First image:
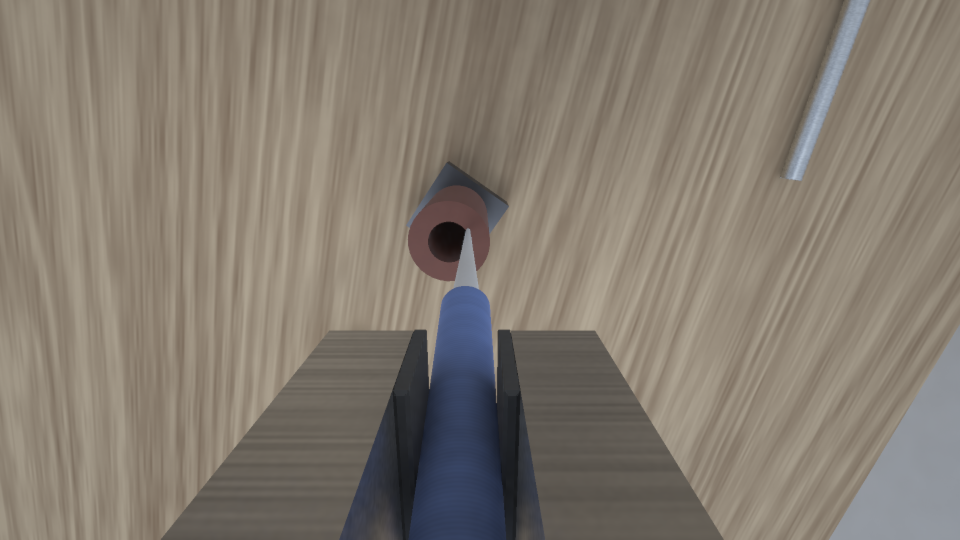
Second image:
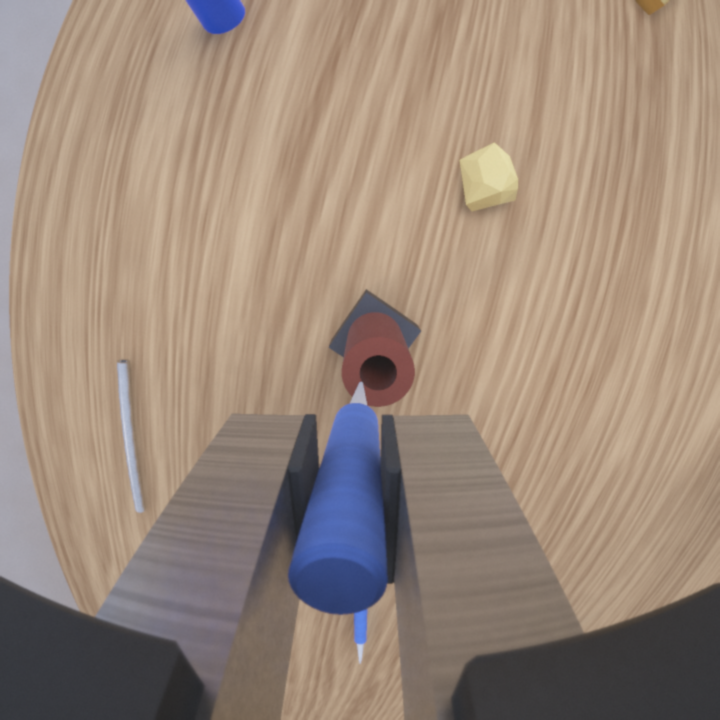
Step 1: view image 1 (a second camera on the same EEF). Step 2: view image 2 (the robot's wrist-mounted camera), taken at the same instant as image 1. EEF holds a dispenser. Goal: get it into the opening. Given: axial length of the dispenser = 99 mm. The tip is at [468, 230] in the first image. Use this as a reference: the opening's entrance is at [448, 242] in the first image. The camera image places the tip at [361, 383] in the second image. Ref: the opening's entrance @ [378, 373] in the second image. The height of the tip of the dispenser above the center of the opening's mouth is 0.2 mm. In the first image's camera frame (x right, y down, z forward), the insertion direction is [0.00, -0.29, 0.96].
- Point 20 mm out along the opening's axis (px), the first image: [443, 260]
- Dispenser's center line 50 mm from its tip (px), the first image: [465, 321]
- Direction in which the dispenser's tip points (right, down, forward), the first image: [-0.01, -0.43, 0.90]
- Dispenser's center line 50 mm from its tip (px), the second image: [355, 431]
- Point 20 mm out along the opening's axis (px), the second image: [380, 395]
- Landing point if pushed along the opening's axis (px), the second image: [361, 383]
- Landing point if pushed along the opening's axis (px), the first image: [468, 230]

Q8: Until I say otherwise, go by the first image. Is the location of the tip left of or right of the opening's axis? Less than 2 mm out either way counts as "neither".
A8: Right

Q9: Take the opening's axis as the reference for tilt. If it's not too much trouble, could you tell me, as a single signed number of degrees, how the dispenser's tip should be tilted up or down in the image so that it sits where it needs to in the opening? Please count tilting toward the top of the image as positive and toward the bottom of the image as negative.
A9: -9°

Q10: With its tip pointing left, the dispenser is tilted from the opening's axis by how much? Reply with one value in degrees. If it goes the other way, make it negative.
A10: 1

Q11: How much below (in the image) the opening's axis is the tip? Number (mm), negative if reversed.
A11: -3.7

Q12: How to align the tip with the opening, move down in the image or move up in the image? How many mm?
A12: Down, 3.7 mm

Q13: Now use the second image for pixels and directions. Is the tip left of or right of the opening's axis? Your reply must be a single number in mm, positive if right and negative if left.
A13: -6.0

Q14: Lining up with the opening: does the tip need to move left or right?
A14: Right
